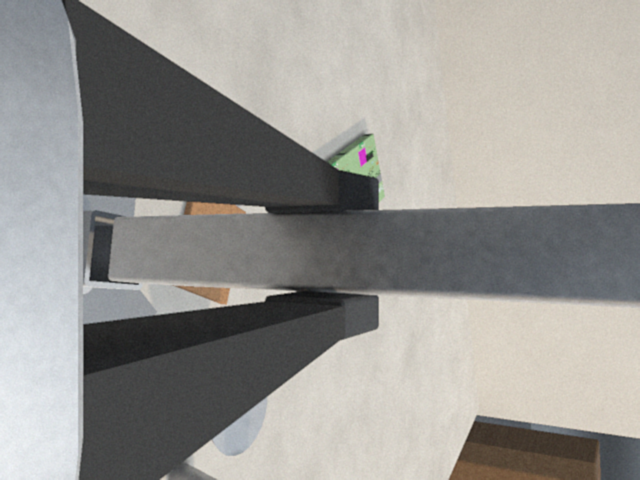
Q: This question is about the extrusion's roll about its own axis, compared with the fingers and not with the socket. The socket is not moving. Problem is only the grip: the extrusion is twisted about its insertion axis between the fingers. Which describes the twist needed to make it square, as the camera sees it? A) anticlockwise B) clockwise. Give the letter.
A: A
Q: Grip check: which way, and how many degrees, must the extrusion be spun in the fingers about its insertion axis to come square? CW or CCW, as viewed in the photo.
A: CCW 7°
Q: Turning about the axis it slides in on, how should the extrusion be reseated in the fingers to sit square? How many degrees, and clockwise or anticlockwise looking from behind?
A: 7 degrees anticlockwise
